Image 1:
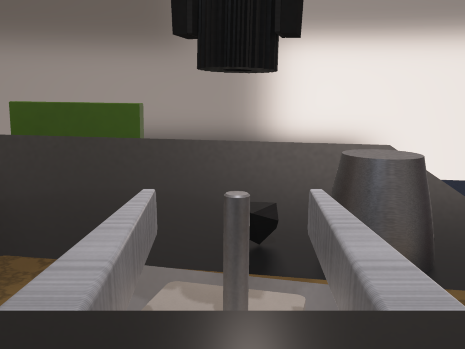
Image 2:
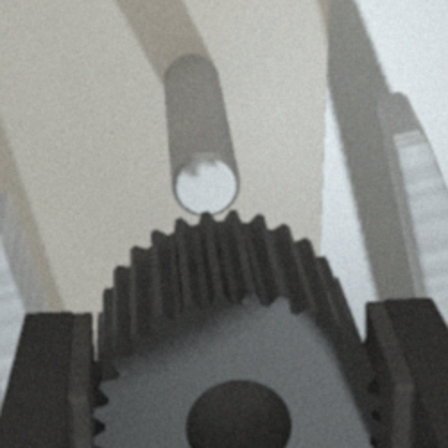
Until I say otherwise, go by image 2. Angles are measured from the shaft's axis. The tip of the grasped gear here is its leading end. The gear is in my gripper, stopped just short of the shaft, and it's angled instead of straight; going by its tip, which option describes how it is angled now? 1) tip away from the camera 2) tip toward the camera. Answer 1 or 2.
1

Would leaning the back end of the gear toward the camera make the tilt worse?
Yes

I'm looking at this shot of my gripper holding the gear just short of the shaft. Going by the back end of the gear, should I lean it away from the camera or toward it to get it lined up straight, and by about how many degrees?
Away from the camera, 2°
